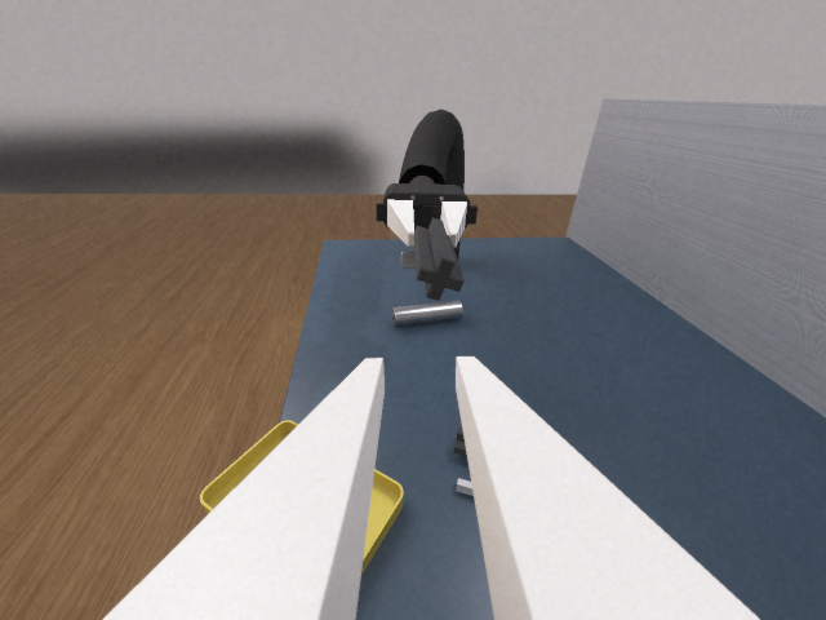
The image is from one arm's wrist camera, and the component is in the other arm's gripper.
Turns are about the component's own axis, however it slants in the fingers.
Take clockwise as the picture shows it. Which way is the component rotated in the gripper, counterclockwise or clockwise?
Clockwise
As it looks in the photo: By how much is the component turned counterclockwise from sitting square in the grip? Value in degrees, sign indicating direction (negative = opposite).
-16
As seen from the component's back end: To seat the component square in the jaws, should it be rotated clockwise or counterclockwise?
Clockwise
